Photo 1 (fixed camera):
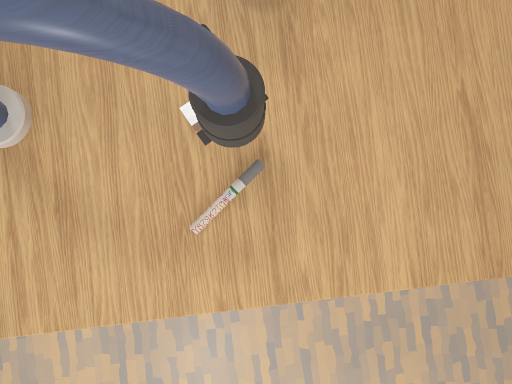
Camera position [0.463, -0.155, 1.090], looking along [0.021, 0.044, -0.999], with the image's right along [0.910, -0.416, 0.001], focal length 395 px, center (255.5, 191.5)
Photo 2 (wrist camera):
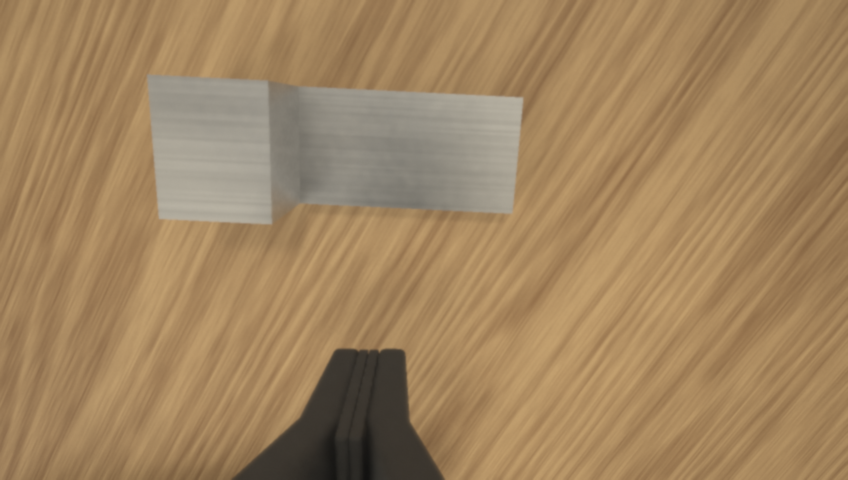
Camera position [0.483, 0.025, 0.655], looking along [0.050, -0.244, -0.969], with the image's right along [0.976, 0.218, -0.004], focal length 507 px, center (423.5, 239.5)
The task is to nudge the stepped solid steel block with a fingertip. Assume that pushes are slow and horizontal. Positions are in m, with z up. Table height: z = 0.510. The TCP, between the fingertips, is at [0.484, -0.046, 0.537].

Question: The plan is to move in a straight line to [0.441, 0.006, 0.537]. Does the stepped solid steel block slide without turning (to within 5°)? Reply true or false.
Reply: false
